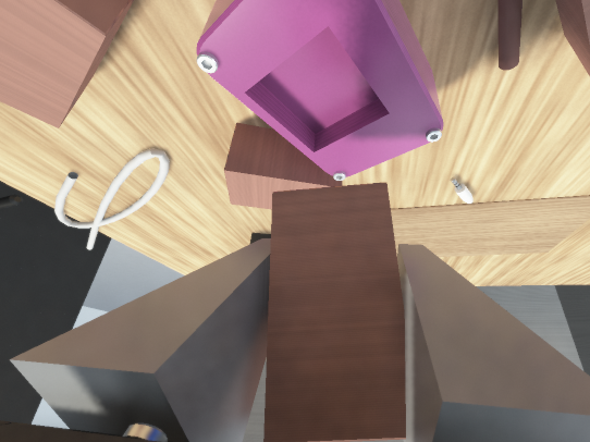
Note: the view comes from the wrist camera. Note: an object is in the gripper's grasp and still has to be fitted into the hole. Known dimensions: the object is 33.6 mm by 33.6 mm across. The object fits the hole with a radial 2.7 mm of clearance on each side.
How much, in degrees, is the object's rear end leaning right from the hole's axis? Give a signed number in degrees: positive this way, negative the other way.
4.7

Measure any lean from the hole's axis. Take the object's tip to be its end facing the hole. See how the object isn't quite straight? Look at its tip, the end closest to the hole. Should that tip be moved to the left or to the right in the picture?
Right

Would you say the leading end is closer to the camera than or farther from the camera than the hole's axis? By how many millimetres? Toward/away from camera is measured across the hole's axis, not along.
10.4 mm farther

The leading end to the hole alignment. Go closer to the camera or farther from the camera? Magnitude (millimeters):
10.4 mm closer

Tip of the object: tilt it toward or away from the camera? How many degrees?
Away, 5.9°

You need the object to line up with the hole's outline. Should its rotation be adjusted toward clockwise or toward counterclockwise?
It should be adjusted toward counterclockwise.

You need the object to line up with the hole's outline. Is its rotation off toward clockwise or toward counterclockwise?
It's off toward clockwise.

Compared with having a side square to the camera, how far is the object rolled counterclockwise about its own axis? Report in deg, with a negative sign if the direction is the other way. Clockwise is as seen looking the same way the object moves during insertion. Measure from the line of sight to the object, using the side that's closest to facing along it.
3.8

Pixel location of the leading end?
[334, 209]

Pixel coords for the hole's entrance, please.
[319, 103]

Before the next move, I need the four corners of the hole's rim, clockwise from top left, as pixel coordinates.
[244, 92], [328, 26], [389, 113], [313, 152]

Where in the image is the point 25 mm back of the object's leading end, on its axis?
[338, 282]

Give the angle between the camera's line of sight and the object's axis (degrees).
65.6

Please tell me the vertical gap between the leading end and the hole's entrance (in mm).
40.1

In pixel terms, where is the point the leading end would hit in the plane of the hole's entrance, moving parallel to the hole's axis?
[336, 125]
